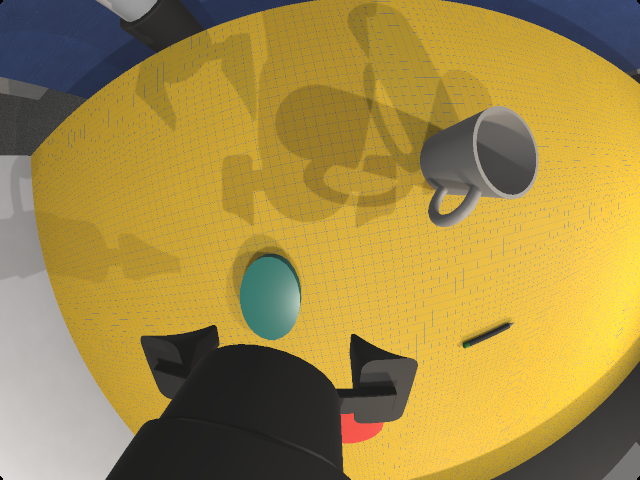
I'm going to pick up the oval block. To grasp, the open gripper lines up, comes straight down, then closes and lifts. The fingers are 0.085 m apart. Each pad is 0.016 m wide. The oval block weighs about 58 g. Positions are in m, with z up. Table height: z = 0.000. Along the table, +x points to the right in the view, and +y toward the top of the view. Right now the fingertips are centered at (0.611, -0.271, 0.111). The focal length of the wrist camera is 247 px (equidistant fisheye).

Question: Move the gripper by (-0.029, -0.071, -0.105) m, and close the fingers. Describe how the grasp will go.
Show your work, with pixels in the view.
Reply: Open fingertips: (239, 336) and (312, 341)
Their height above the table: 0.006 m
Way in: clear.
The fingers overlap it by 0.008 m from their tips.
They meet a corner or a slope.
That's too steep for friction to hold.
Answer: It slips out as the fingers close.
